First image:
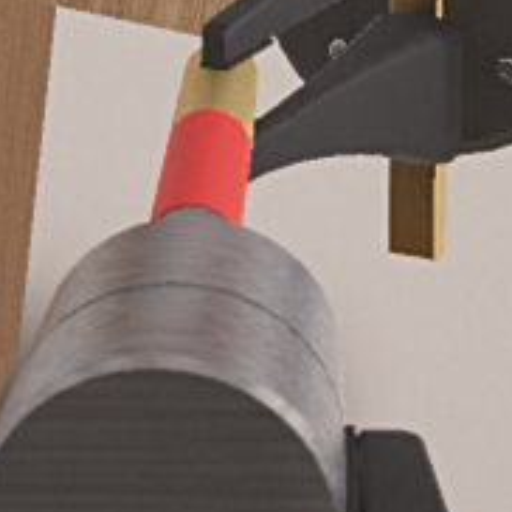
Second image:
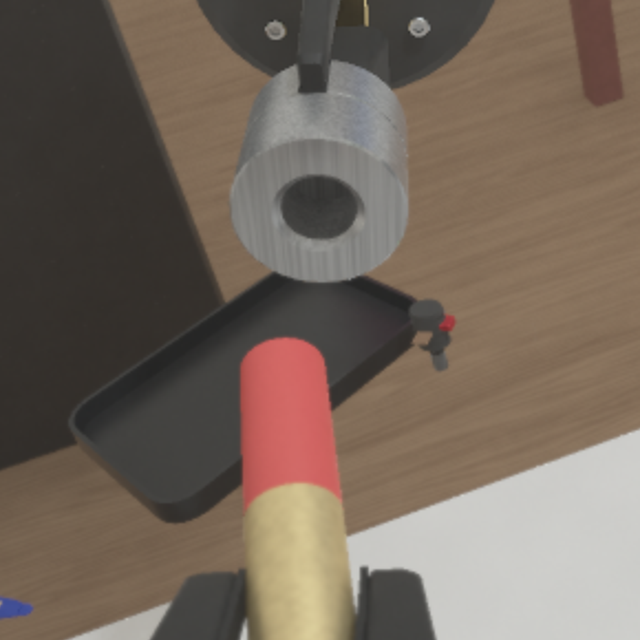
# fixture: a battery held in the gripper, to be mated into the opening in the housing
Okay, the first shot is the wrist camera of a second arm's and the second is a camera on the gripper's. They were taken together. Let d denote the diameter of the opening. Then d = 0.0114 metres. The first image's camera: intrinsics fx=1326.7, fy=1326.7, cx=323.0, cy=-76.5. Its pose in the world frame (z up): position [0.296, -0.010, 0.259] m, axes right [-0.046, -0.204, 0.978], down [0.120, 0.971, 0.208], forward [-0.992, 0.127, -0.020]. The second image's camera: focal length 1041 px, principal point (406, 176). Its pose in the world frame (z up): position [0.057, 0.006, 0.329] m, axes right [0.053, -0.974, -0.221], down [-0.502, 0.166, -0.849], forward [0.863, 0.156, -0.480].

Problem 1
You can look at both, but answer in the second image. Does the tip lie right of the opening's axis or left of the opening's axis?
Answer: Left
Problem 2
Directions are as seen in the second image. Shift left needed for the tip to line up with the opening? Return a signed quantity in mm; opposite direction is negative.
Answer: -2.2
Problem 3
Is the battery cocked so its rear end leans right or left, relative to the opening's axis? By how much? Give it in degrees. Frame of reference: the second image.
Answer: Right, 8 deg
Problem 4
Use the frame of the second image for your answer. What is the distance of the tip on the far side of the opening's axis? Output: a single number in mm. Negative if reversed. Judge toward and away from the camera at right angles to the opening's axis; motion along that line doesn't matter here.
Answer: 3.2
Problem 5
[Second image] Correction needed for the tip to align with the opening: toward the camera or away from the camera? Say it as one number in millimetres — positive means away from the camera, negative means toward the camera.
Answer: -3.2
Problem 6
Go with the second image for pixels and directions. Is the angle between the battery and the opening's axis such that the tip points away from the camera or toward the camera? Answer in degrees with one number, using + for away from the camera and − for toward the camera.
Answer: 1
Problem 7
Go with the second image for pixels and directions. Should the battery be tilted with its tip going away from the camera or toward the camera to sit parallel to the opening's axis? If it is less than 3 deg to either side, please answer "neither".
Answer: neither
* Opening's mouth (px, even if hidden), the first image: (191, 357)
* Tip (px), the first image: (192, 246)
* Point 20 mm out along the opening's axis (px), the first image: (210, 259)
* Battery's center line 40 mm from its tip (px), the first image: (219, 87)
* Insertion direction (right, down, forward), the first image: [0.00, 0.18, -0.98]
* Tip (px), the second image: (282, 368)
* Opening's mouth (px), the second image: (318, 213)
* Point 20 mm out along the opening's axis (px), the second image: (308, 301)
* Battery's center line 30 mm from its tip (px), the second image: (297, 572)
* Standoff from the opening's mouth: 29.5 mm
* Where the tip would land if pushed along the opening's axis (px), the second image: (301, 229)
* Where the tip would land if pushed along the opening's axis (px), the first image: (159, 386)
